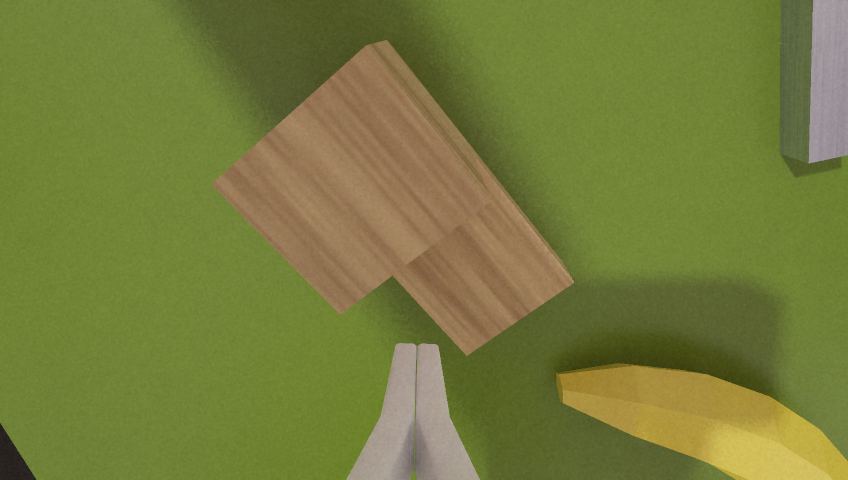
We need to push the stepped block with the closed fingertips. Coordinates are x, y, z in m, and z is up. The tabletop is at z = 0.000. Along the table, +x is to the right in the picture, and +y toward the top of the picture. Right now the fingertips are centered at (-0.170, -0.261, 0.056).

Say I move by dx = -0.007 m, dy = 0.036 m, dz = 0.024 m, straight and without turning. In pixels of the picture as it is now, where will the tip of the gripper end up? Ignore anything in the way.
(377, 288)

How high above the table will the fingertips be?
0.080 m

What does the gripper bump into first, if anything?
Nothing

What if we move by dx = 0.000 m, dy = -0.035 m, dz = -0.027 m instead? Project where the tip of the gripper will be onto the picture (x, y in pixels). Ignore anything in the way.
(418, 416)

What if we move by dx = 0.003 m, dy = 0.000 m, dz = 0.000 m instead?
(426, 374)

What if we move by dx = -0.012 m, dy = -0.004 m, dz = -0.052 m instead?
(384, 292)
